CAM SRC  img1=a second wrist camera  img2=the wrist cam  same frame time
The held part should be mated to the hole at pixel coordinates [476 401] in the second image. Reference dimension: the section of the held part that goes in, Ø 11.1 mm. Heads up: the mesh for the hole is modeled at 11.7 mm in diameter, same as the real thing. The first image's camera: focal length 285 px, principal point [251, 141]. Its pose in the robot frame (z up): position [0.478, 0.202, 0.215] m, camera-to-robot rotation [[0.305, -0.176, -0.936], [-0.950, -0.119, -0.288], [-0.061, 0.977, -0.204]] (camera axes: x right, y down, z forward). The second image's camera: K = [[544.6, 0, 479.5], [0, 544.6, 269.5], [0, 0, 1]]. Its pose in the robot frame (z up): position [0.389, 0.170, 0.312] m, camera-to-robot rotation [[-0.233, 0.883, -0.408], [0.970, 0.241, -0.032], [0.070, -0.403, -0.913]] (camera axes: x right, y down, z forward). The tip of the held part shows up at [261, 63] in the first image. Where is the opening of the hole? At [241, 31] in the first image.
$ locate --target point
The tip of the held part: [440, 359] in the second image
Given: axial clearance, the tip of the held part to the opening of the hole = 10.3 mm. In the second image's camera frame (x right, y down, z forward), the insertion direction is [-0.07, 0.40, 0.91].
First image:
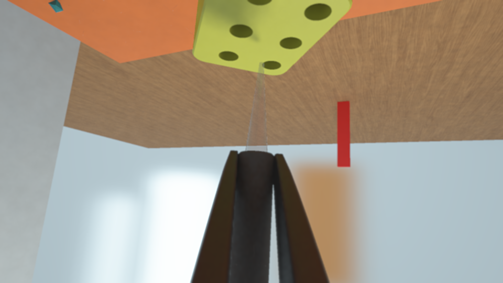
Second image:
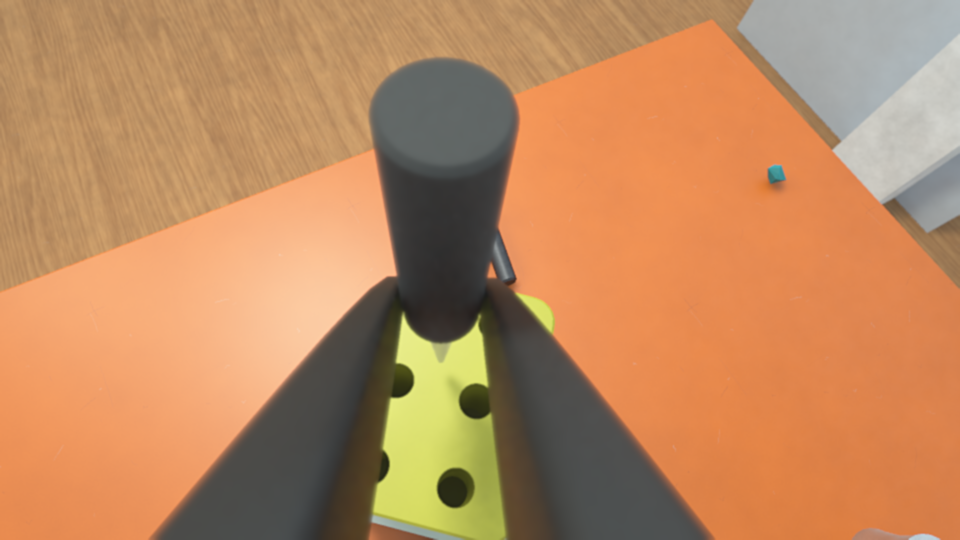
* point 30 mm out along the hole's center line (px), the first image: [236, 88]
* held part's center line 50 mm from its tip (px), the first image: [256, 157]
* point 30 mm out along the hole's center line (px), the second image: [483, 381]
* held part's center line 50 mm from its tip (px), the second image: [441, 305]
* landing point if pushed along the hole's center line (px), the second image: [440, 367]
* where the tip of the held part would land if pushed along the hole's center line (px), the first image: [262, 45]
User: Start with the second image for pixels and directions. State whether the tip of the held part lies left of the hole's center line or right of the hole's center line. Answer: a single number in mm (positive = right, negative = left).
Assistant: -12
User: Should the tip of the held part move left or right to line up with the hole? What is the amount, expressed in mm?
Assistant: right, 12 mm
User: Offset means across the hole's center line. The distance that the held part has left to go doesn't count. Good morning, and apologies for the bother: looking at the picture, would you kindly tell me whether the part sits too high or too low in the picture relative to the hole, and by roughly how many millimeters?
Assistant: Too high, by 11 mm
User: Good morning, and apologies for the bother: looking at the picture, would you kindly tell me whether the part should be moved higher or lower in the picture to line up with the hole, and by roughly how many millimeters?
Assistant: Lower, by 11 mm
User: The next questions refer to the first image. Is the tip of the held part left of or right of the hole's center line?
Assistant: right
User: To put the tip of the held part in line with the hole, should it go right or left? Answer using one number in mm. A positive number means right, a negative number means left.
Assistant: -11
